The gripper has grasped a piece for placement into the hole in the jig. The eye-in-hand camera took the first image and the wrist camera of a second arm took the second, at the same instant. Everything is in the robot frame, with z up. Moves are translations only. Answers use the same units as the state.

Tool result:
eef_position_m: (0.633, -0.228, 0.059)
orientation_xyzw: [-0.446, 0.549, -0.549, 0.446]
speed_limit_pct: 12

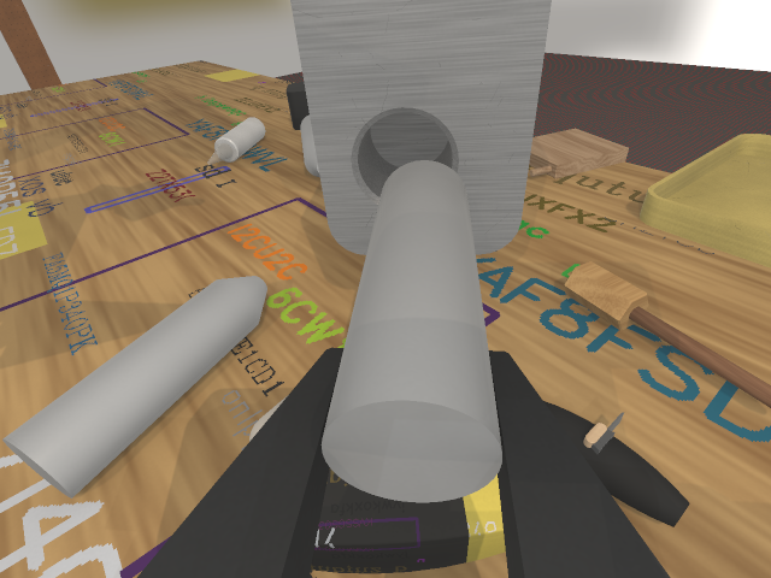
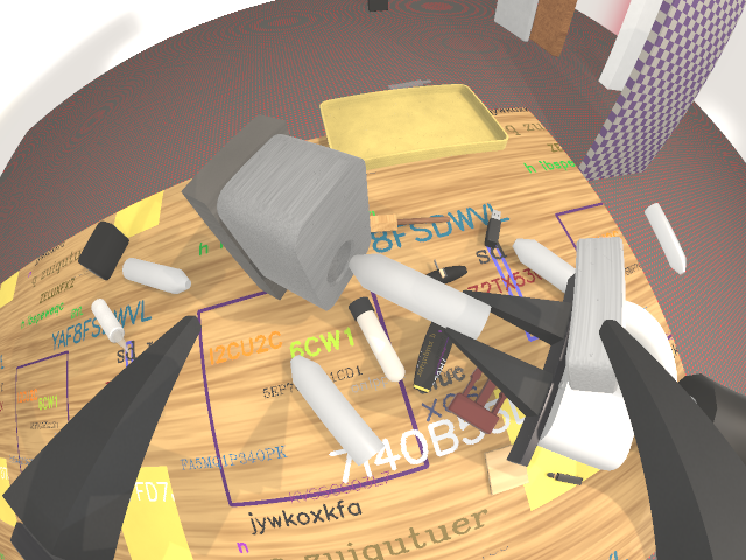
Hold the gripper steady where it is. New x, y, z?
(0.633, -0.228, 0.059)
